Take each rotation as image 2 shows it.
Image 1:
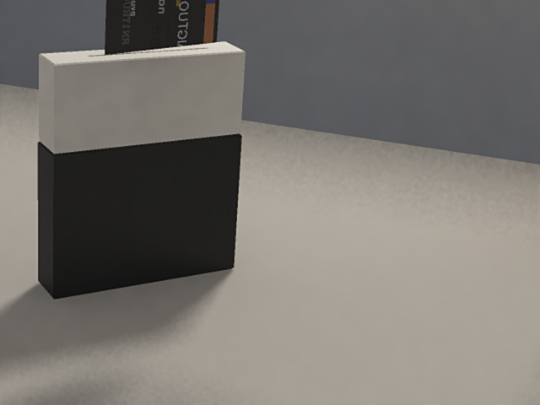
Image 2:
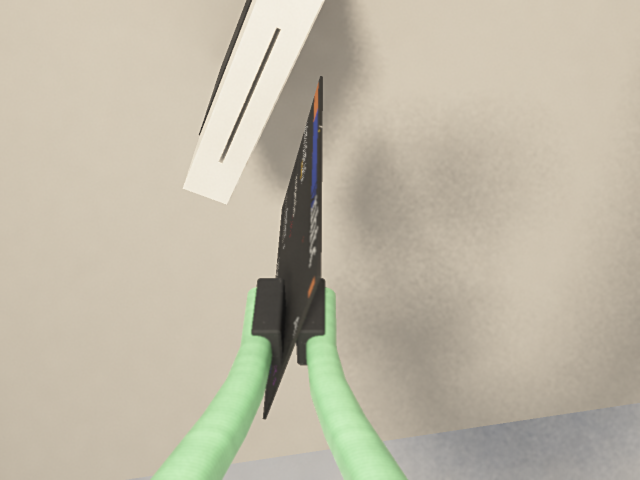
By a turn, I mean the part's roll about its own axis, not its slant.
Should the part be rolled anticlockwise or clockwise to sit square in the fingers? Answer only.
Anticlockwise
